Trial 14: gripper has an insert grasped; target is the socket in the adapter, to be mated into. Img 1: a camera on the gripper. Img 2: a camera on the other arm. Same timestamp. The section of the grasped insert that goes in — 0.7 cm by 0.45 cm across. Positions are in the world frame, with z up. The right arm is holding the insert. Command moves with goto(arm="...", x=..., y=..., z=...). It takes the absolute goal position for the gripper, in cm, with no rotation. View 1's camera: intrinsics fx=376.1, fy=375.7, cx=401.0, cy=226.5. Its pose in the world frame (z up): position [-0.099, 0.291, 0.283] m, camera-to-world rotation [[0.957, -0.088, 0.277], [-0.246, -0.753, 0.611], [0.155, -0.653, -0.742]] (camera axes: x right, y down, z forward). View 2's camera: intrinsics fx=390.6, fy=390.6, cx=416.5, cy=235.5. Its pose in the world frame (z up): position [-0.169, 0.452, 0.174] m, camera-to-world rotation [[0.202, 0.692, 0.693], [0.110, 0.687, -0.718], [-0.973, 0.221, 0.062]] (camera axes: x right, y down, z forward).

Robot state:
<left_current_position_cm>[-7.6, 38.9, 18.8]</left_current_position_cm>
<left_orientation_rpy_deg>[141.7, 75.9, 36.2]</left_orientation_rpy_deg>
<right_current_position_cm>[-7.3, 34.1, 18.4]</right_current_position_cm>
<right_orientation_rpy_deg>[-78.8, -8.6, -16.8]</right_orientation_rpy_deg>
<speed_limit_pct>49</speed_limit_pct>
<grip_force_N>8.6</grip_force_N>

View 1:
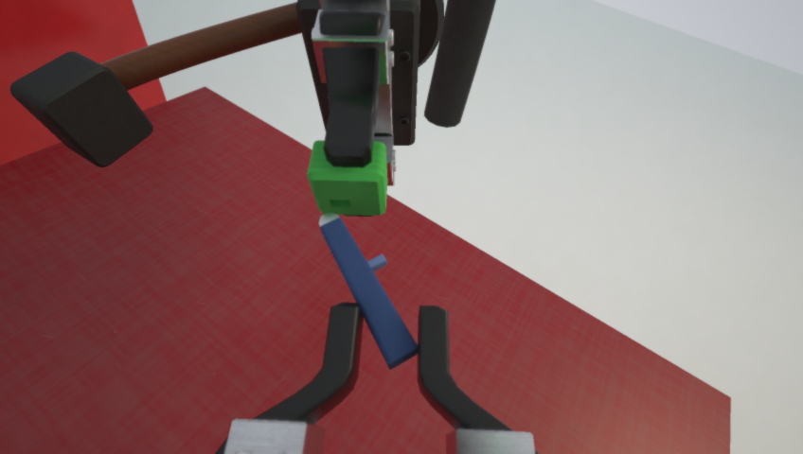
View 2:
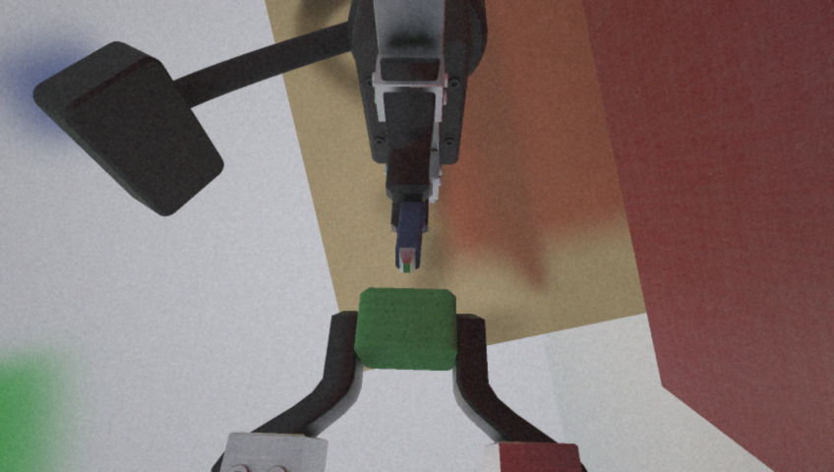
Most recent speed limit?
49%

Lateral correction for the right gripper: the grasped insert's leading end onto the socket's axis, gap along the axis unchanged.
goto(arm="right", x=-6.9, y=34.1, z=18.1)
